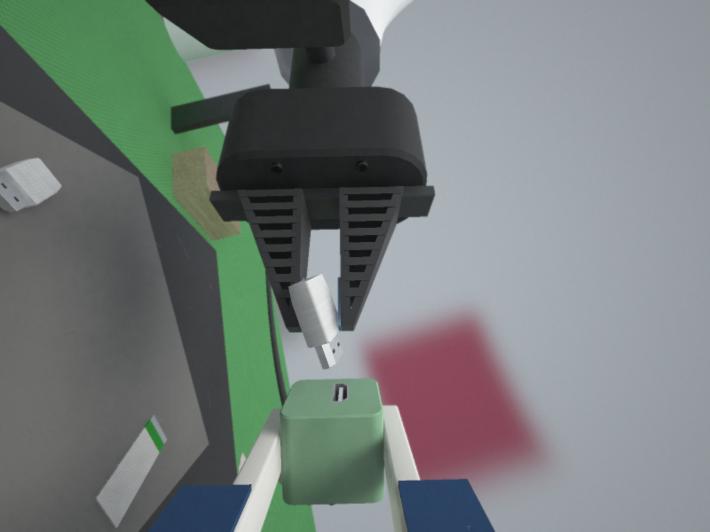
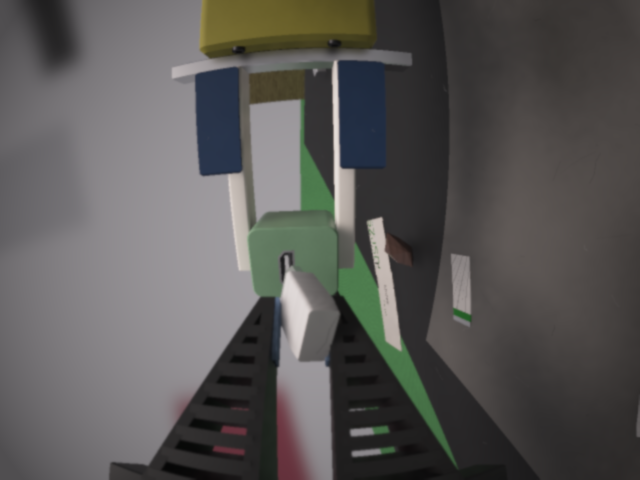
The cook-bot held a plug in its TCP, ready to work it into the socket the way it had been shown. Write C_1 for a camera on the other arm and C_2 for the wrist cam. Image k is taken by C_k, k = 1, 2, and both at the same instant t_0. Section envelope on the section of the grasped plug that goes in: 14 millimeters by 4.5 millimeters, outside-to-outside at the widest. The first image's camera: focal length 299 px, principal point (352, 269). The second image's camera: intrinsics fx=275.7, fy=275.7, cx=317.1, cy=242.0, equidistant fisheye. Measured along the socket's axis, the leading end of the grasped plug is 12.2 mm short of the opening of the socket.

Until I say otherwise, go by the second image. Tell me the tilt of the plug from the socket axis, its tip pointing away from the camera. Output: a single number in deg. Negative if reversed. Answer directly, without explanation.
6
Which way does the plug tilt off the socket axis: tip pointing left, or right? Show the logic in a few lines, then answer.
Tip at (289, 284)
30 mm back along its center line: (316, 334)
If it were straight, that would be at (279, 340)
The difference has a component of 35.6 px right
At about 4.07 px/mm, that's 35.6 / 4.07 = 8.7 mm
Its back end leans asin(8.7 / 30) = 17° that way, so its tip points left
So: left
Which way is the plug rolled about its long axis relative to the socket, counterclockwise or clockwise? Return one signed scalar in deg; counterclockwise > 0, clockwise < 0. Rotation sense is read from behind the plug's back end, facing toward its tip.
-14
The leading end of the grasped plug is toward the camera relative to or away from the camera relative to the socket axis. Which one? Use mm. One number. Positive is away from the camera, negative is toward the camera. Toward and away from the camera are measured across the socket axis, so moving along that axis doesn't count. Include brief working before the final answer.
The second image: tip at (289, 284), socket at (287, 269)
The first image: tip at (334, 359), socket at (340, 391)
Let g be the gap along the axis, d the offset away from the second image's camera, and s the offset to the right in the second image
s ≈ 1.8 mm
In the second image it looks 4.7 mm out along the axis: 0.42 g + 0.91 d - 0.02 s = 4.7
In the first image it looks 11.1 mm out along the axis: 0.91 g + 0.4 d + 0.12 s = 11.1
Solving: g = 12.1 mm, d = -0.4 mm
So: -0.4
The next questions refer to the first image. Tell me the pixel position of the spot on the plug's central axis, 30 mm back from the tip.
(307, 283)
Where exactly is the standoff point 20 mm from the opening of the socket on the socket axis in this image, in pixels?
(339, 338)
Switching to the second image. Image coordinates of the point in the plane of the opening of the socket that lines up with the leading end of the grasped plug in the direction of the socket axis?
(292, 269)
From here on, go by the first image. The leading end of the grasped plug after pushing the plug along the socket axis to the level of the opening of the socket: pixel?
(335, 392)
